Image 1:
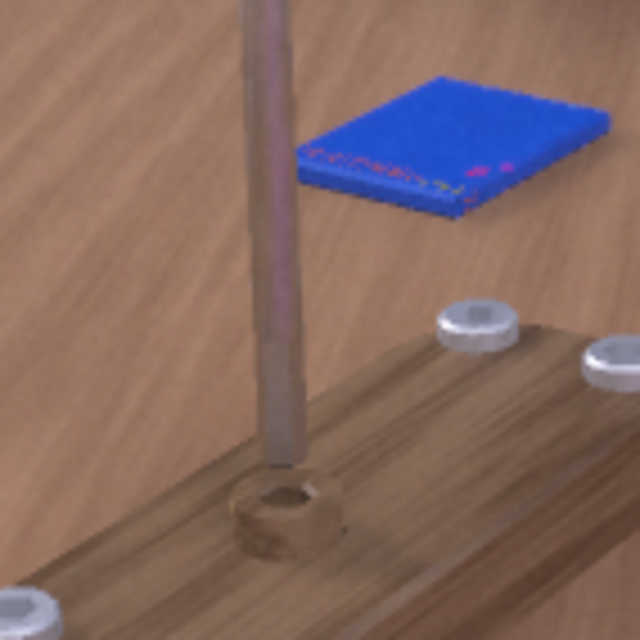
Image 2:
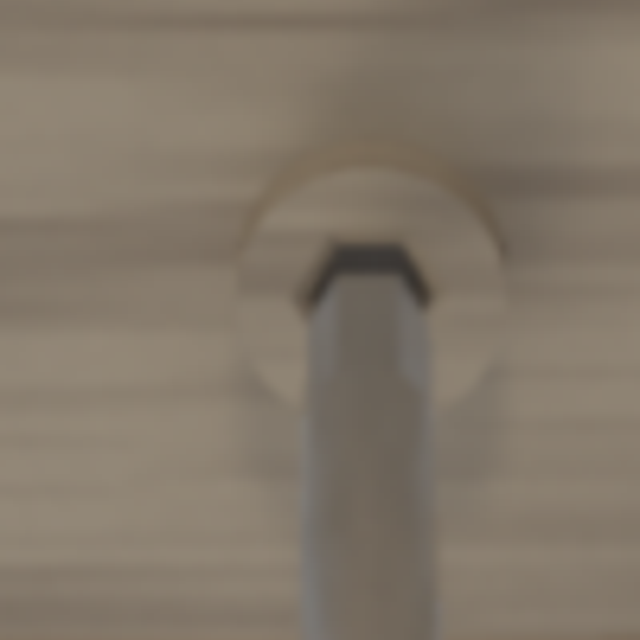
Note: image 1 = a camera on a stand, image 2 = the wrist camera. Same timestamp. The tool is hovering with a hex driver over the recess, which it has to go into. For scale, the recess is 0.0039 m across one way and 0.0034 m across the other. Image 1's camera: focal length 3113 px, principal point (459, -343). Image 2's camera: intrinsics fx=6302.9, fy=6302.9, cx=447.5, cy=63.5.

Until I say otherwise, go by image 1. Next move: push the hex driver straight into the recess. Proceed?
Yes. It's lined up and straight, so slide it straight in.
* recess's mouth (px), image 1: (286, 493)
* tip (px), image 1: (283, 460)
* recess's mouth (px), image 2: (371, 299)
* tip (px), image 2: (368, 324)
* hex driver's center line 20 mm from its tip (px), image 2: (369, 541)
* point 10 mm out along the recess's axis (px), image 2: (371, 399)
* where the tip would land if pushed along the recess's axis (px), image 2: (368, 298)
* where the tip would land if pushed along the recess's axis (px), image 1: (285, 493)
